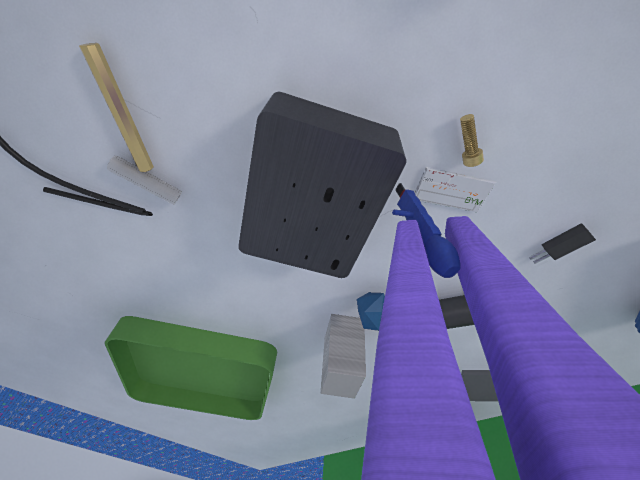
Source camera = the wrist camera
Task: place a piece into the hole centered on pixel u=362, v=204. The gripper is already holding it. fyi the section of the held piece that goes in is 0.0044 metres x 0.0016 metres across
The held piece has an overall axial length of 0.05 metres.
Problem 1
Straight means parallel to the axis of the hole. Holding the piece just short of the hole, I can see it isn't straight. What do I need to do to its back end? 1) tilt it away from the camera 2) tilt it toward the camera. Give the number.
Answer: 2
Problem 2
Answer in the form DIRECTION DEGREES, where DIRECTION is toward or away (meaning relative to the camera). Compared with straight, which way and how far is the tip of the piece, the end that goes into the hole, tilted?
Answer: toward 8
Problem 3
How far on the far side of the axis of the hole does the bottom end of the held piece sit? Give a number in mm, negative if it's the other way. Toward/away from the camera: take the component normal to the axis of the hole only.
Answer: -7.2
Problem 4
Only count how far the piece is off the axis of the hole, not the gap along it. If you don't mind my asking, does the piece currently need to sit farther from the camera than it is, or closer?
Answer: farther
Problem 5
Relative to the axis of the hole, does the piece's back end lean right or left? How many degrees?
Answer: 14° right
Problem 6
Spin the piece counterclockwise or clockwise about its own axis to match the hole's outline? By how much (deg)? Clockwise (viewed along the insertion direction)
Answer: Unclear from this view: somewhere between 15° clockwise and 16° counterclockwise. I'd look again from closer, or from another side.
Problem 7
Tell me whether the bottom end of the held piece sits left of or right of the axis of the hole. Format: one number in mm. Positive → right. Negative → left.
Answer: 17.4
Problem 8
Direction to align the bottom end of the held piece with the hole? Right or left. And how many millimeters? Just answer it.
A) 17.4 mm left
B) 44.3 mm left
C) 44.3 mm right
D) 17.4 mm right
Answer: A
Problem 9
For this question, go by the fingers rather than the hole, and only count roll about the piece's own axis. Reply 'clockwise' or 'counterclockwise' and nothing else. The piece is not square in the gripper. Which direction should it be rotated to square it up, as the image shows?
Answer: counterclockwise
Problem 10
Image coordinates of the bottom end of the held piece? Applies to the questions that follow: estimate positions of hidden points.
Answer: [398, 186]
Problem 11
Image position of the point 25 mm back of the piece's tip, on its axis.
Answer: [421, 223]
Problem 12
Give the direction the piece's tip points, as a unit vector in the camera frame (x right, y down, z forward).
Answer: [-0.19, -0.70, 0.69]
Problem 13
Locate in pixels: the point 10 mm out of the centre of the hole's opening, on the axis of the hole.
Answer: [362, 217]
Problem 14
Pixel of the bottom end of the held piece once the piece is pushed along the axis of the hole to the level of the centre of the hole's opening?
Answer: [398, 186]
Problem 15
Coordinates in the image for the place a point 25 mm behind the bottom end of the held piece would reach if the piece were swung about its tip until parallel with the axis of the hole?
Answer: [405, 219]
